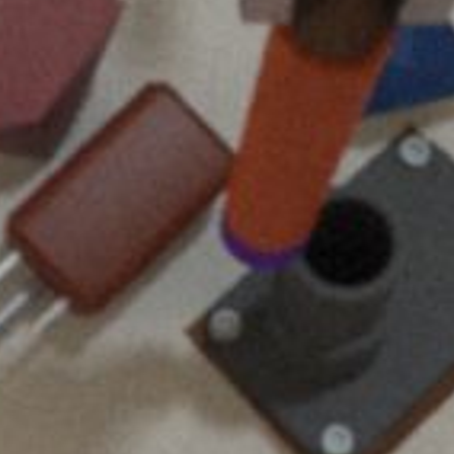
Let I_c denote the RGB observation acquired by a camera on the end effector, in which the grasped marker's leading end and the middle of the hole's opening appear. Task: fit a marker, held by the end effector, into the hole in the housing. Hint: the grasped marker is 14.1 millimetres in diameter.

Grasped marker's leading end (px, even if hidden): (262, 229)
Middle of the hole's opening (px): (347, 241)
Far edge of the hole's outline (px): (353, 198)
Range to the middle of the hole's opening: 24.6 cm
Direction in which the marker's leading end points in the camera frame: [-0.11, 0.32, 0.94]
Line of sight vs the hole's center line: 15.8°
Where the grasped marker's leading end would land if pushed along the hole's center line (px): (262, 239)
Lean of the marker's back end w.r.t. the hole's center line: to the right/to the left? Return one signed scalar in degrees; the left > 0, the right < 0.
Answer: -5.4
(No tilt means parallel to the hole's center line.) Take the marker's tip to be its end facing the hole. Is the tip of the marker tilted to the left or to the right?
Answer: The tip is tilted to the left.
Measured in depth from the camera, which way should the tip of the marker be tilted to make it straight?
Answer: Away from the camera
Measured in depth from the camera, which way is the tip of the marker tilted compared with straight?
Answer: Toward the camera
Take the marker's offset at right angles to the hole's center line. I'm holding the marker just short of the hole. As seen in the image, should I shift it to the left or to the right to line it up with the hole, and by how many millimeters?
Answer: To the right, 14 mm
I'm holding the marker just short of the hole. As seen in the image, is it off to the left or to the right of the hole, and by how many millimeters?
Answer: To the left, 14 mm
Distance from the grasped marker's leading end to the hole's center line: 14 mm
